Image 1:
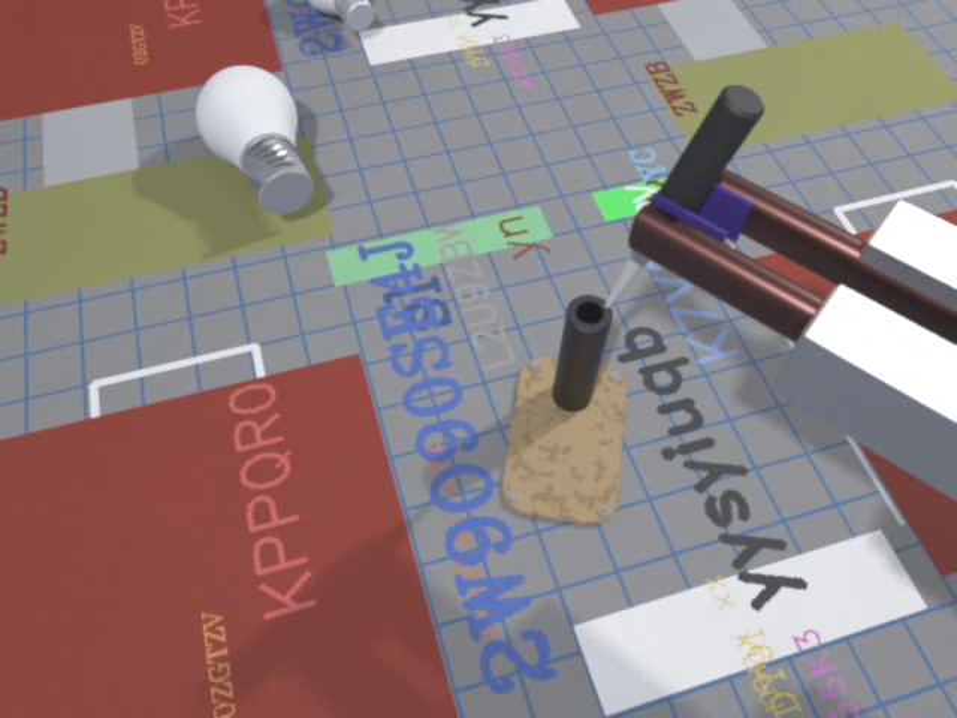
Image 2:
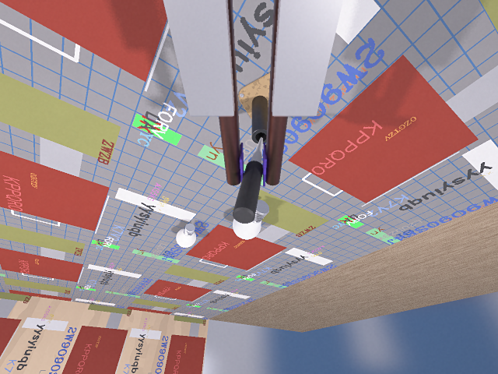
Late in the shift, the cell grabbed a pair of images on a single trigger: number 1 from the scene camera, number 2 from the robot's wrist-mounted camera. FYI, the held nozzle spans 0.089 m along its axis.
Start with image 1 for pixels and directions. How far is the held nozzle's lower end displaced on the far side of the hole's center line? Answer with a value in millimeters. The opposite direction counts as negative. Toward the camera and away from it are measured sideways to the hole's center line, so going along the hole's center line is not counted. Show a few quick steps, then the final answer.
Image 1: tip at [607, 305], hole at [589, 312]
Image 2: tip at [261, 138], hole at [261, 137]
Let g be the gap along the axis, d the offset away from image 1's camera, and s the offset to the right in image 1
s ≈ 5.2 mm
In image 1 it looks 3.5 mm out along the axis: 0.6 g + 0.8 d - 0.01 s = 3.5
In image 2 it looks 0.4 mm across the axis (right is positive): -0.94 d - 0.35 s = 0.4
Solving: g = 9.1 mm, d = -2.4 mm
Answer: -2.4
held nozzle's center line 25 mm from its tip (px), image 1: [637, 259]
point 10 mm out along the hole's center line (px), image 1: [593, 295]
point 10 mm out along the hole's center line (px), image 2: [261, 144]
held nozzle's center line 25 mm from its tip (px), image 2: [257, 153]
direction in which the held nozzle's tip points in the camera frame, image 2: [0.13, -0.61, 0.78]
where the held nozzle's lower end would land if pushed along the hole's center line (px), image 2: [261, 131]
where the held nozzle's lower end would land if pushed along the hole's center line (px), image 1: [603, 321]
